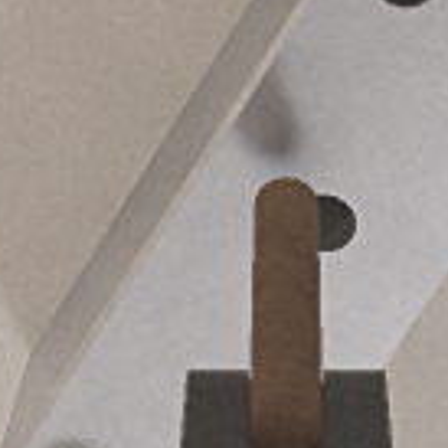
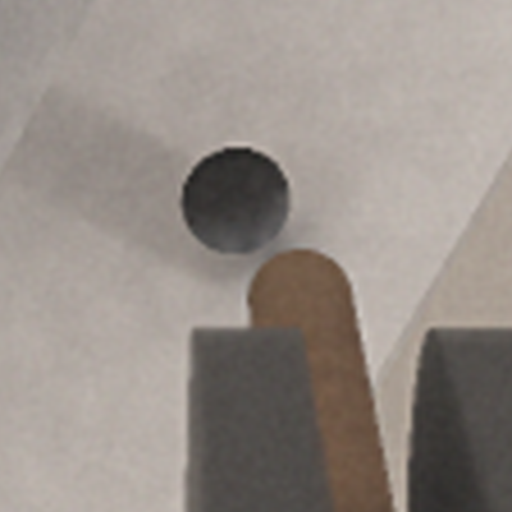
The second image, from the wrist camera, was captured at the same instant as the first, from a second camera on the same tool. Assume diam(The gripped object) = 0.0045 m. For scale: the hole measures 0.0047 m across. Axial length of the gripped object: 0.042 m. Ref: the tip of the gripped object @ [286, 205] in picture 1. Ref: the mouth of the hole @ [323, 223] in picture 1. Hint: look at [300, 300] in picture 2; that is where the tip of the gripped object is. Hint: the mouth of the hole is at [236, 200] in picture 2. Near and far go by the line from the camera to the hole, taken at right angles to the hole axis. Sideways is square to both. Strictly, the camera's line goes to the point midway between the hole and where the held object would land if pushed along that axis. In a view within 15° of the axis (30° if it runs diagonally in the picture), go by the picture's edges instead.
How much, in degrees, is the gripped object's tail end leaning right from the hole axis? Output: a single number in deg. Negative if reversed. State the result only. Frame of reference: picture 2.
-5

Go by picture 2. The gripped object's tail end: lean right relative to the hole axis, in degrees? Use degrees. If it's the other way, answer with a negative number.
-5

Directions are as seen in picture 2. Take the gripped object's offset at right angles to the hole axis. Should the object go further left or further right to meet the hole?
left

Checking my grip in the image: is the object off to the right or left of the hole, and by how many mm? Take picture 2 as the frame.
Right, 0.9 mm

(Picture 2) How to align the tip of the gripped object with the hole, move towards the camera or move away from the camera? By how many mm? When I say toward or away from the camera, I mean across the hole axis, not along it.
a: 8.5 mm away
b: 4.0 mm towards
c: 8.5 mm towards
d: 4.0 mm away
b

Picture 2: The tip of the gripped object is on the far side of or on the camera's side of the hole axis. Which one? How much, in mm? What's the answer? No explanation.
Far side, 4.0 mm
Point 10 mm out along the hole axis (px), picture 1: [313, 295]
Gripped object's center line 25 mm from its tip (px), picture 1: [286, 399]
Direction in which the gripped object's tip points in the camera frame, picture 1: [0.00, -0.40, 0.91]
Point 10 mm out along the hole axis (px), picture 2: [263, 268]
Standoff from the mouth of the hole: 3.6 mm
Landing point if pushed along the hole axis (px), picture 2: [289, 274]
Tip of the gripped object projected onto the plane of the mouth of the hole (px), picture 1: [290, 181]
